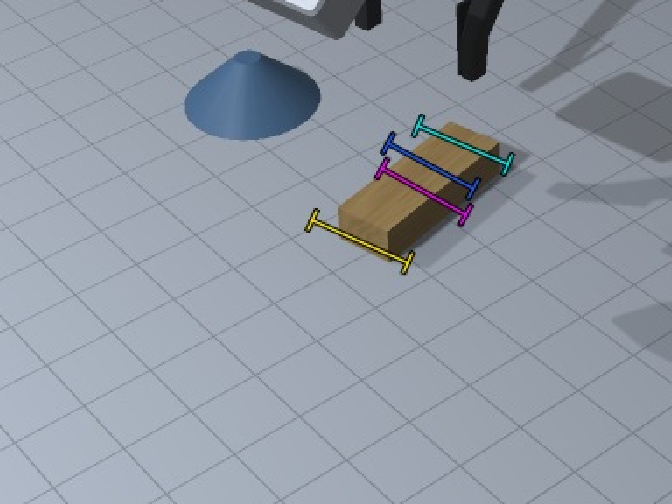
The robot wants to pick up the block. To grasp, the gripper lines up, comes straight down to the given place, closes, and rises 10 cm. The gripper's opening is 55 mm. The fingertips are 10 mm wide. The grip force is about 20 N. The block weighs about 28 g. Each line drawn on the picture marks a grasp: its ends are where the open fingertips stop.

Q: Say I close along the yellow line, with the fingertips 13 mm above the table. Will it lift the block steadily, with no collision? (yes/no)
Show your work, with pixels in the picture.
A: Open fingertips: (312, 220) and (407, 263)
Way in: clear.
Between the pads: nothing. They close 3 mm to the side of it.
Answer: no
